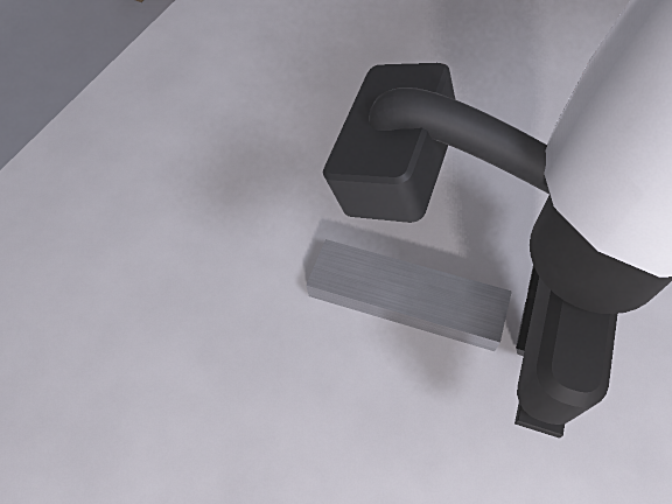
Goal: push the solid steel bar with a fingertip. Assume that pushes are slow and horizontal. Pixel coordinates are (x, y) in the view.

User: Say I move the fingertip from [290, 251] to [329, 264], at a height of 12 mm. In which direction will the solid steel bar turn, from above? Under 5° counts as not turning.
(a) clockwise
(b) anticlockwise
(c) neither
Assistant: c

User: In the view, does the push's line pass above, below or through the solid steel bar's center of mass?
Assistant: Through it

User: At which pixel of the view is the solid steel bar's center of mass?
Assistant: [407, 293]

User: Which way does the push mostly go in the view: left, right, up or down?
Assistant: right
